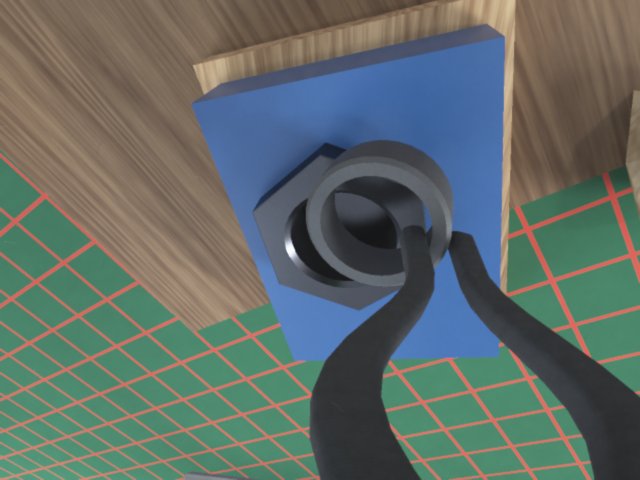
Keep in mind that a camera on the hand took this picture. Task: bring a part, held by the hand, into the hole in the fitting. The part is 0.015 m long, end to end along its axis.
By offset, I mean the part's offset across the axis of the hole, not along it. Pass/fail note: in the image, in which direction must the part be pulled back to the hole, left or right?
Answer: Left
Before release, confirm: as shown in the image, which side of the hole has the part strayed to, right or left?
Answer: Right
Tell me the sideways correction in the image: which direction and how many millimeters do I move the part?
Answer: Left, 11.7 mm
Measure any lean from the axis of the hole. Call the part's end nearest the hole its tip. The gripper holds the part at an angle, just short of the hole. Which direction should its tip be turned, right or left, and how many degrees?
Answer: Left, 9 degrees
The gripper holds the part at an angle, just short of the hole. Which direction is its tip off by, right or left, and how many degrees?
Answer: Right, 9 degrees
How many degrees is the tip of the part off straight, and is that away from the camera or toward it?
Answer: 3°, away from the camera
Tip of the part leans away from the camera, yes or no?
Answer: Yes
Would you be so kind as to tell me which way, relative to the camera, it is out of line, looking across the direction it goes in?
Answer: Toward the camera
